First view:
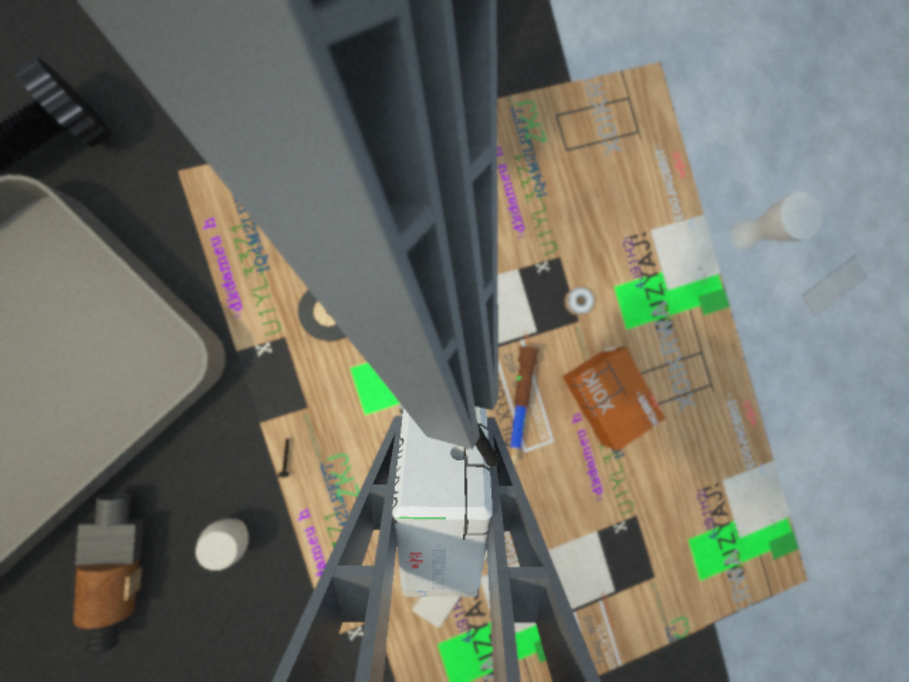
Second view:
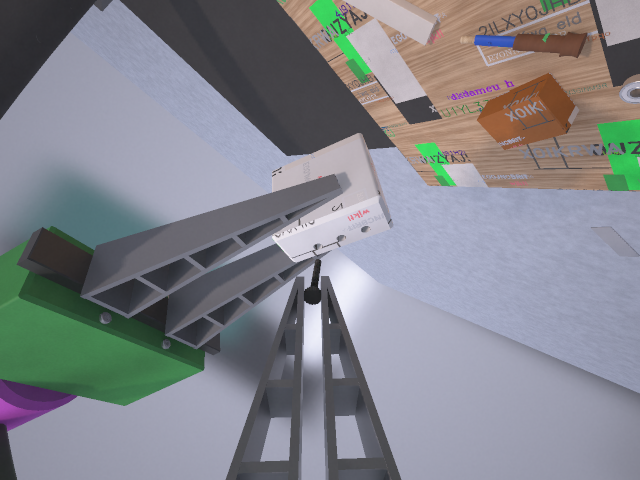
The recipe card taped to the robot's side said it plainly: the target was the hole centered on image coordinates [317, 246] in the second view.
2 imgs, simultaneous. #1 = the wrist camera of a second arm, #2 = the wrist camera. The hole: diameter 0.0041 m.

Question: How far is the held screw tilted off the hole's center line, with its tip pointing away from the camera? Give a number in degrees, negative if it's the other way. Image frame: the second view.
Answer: +22
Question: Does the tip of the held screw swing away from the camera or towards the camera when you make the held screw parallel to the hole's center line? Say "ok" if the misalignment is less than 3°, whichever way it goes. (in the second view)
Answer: Towards
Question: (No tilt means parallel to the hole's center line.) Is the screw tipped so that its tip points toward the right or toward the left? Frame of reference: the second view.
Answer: Its tip points toward the right.
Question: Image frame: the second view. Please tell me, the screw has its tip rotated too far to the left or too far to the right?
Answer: Too far to the right.
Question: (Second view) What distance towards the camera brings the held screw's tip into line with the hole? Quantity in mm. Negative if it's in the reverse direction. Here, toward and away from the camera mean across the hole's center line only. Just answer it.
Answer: +8.1
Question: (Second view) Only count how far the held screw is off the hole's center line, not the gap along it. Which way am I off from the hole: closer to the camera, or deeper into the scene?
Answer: Deeper into the scene.
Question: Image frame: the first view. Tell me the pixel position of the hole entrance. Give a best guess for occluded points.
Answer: (459, 452)
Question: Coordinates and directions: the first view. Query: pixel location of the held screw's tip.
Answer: (492, 461)
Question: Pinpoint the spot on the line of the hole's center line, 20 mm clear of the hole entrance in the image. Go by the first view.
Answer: (462, 394)
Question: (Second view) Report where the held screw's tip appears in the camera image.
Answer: (318, 261)
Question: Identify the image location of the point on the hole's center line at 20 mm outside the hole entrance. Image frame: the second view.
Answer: (322, 286)
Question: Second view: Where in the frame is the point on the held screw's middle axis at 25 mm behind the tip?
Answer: (312, 296)
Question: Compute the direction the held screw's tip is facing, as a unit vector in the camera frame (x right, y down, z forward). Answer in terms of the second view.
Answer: [0.06, -0.49, 0.87]
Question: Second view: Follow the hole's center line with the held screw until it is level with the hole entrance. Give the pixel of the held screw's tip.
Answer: (317, 258)
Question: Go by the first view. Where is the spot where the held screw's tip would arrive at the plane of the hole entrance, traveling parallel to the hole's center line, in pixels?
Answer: (492, 466)
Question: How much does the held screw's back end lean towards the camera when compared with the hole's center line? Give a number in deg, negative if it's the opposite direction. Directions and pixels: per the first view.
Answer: +3
